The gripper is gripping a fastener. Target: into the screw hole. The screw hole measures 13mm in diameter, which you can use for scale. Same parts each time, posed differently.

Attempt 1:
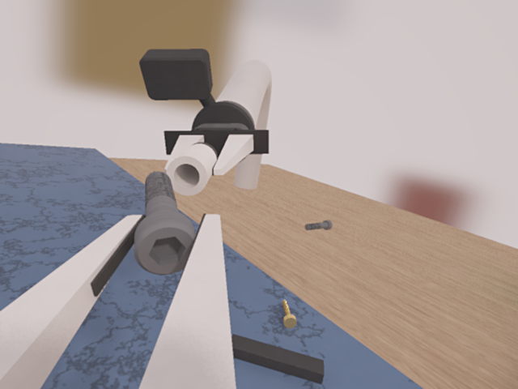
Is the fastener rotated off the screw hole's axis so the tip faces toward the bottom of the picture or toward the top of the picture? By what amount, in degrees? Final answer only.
up, 4°
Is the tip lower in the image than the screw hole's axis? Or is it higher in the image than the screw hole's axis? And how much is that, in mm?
0 mm
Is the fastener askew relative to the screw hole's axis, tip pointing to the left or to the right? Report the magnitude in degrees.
left, 20°
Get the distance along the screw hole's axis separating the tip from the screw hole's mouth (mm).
10 mm

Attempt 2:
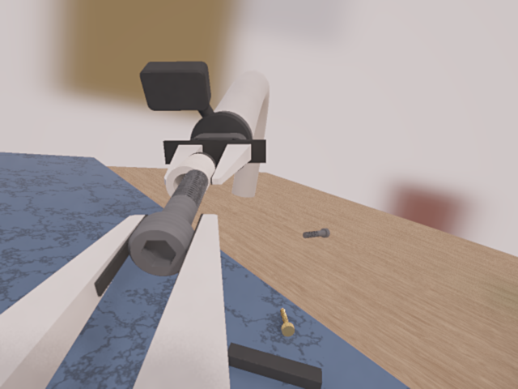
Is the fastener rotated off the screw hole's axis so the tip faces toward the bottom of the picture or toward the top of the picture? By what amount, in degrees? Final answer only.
up, 6°
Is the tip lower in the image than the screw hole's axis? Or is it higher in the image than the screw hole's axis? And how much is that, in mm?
higher, 5 mm
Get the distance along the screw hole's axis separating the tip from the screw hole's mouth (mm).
9 mm
